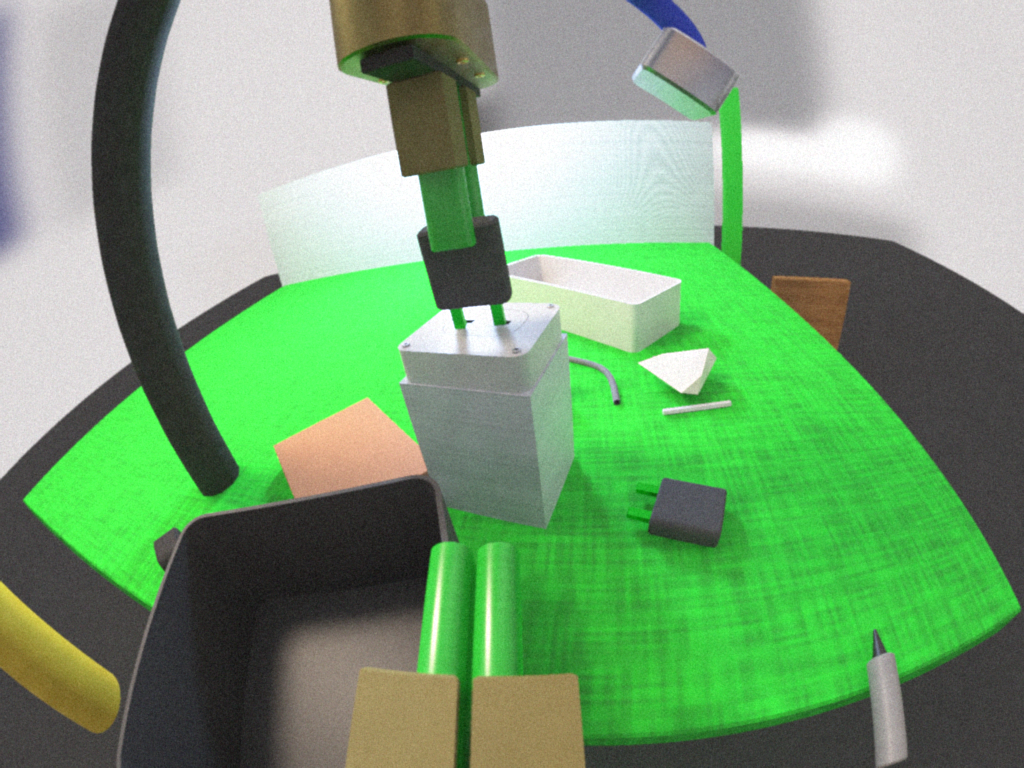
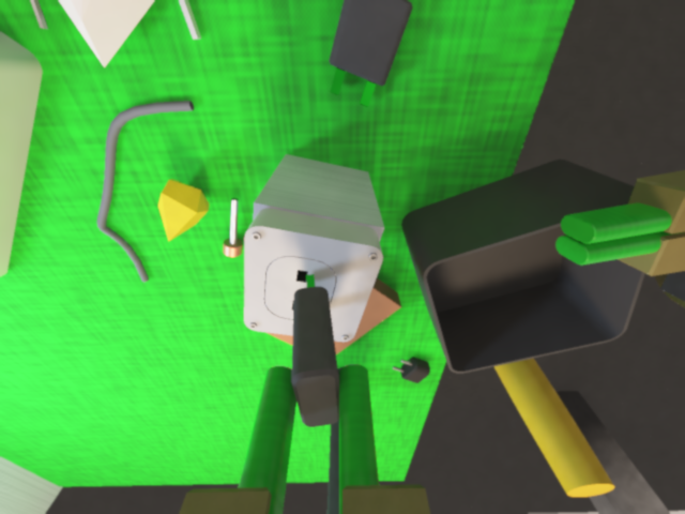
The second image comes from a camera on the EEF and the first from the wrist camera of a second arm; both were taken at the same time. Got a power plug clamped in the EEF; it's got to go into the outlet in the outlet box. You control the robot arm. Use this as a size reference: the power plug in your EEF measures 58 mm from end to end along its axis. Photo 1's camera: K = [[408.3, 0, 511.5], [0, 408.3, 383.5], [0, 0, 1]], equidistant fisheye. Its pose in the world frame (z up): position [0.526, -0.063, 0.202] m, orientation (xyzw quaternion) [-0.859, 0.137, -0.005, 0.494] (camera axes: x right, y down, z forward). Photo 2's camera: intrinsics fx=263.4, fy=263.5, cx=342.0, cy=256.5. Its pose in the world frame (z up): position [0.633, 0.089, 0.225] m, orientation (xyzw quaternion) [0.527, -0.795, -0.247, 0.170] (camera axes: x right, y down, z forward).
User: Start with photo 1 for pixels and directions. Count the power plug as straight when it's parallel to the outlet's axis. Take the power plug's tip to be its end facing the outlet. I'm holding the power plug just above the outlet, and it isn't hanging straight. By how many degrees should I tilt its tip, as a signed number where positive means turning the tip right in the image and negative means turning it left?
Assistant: -2.9°
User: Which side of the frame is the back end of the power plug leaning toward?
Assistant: Left
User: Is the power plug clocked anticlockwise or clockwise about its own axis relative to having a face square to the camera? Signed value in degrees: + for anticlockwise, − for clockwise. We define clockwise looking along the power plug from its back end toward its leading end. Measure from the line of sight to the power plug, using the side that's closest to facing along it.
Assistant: -16.8
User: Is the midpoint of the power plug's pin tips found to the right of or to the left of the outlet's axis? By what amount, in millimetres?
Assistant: 3.0 mm left
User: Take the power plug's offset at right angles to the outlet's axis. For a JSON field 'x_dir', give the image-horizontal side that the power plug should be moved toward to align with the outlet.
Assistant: right
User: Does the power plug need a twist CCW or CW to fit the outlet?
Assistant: It needs a 13.5° twist CW.
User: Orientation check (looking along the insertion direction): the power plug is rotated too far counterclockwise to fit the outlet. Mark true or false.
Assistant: True
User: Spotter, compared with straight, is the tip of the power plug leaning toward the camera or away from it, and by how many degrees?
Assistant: Away from the camera, 6.4°
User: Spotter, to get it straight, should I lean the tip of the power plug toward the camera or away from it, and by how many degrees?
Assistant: Toward the camera, 6.4°
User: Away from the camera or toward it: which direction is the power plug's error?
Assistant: Toward the camera.
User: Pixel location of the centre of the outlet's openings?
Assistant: (485, 321)
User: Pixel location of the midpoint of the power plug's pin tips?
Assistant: (480, 326)
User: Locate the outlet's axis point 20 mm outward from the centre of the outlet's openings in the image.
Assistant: (479, 287)
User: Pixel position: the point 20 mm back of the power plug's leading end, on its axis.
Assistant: (472, 293)
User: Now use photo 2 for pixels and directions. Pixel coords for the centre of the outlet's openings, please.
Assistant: (299, 291)
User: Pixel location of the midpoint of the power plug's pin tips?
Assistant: (312, 293)
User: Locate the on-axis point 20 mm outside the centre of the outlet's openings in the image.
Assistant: (294, 320)
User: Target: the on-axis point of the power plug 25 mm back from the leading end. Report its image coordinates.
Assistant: (314, 331)
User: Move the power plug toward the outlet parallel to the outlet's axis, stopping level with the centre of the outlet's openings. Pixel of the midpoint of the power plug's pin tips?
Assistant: (312, 293)
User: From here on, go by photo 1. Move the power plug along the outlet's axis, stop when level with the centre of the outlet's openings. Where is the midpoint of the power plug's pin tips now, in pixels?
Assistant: (480, 327)
